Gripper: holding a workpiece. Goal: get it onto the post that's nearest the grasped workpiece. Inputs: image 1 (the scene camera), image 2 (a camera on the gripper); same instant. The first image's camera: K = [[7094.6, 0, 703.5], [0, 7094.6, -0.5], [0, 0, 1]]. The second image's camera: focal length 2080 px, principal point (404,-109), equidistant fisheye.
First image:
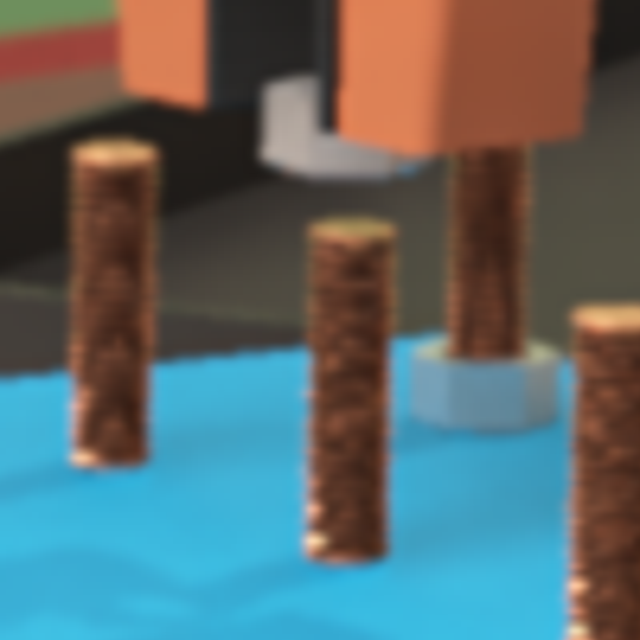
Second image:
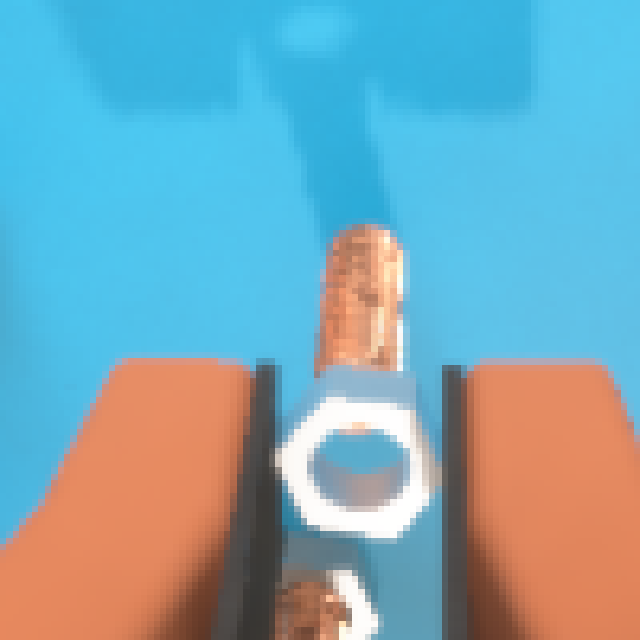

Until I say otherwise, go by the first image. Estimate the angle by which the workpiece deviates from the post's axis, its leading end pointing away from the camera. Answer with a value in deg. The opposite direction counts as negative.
0
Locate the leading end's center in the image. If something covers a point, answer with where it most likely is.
(347,163)
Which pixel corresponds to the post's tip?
(352,228)
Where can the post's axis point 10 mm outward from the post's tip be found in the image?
(355,79)
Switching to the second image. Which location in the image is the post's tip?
(354,397)
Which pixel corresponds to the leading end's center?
(362,429)
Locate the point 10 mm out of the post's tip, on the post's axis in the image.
(348,474)
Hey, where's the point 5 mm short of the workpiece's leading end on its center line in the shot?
(360,468)
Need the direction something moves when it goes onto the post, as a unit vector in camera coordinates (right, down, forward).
[0.01, -0.27, 0.96]
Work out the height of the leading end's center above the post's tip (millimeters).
4.2
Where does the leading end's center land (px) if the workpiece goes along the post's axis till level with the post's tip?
(364,398)
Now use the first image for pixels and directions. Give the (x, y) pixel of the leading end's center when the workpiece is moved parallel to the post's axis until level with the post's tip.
(346,226)
